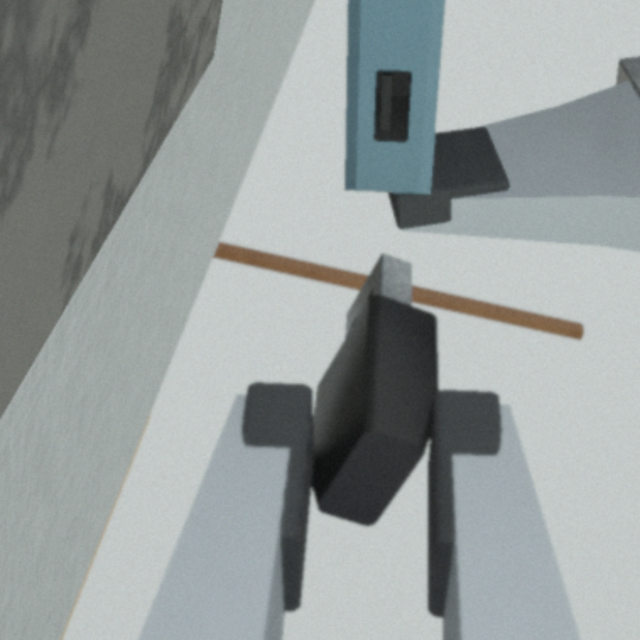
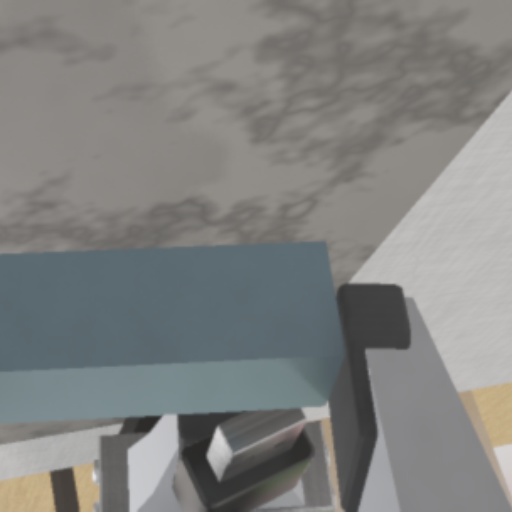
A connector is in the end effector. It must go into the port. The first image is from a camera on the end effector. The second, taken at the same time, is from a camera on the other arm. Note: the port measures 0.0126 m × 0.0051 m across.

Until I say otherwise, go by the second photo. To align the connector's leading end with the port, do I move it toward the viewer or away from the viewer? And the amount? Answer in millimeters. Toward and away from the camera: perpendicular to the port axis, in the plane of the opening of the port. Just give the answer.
toward, 4.5 mm
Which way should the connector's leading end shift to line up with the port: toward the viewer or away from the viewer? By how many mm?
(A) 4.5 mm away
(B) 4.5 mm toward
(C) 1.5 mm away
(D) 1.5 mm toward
B
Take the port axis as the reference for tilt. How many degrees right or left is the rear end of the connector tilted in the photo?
4° left.
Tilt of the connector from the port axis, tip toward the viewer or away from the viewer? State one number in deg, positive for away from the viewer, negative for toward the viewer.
+1
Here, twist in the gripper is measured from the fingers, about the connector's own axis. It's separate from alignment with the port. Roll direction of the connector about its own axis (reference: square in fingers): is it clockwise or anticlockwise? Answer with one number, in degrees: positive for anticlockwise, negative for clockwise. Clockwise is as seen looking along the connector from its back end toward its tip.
-22
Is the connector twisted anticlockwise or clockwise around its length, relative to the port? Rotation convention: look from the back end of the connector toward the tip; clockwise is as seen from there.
clockwise
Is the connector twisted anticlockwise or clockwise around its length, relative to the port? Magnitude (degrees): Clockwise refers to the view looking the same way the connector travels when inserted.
clockwise, 22°
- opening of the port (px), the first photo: (392, 107)
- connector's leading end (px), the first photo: (378, 288)
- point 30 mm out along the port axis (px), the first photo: (387, 249)
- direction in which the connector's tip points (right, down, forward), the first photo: [0.01, -0.54, 0.84]
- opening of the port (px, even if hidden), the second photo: (170, 365)
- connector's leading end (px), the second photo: (263, 421)
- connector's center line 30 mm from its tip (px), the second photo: (231, 491)
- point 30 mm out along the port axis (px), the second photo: (161, 451)
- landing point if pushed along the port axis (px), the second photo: (282, 353)
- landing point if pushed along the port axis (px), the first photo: (383, 180)
